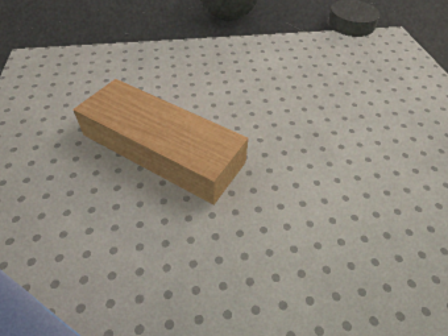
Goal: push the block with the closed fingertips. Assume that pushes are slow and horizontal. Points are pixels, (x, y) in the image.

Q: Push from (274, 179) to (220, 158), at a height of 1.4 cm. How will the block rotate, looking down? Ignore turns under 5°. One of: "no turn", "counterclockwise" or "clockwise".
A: no turn
